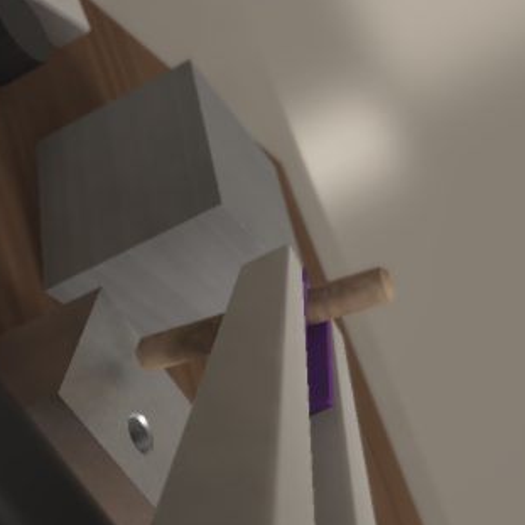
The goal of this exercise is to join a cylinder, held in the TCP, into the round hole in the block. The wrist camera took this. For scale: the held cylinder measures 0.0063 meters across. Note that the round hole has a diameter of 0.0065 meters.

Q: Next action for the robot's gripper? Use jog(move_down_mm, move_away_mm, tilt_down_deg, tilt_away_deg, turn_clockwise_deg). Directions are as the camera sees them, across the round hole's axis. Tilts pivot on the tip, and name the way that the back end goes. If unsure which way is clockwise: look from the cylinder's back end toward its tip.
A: jog(12.2, -6.4, -8, -3, 0)
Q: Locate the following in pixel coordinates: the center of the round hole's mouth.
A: (141, 434)
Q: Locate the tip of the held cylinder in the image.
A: (141, 356)
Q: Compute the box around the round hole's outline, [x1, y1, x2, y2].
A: [130, 415, 152, 452]
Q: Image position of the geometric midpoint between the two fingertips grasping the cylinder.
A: (292, 299)
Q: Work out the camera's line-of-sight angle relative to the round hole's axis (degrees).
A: 62 degrees
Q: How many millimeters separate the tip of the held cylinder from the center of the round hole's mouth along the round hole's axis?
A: 2.5 mm
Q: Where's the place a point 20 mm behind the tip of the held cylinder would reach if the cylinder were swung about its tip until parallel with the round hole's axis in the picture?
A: (240, 310)
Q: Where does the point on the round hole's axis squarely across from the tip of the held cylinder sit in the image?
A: (153, 428)
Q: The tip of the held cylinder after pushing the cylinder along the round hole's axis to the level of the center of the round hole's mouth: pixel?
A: (129, 361)
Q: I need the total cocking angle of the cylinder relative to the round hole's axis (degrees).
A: 8 degrees
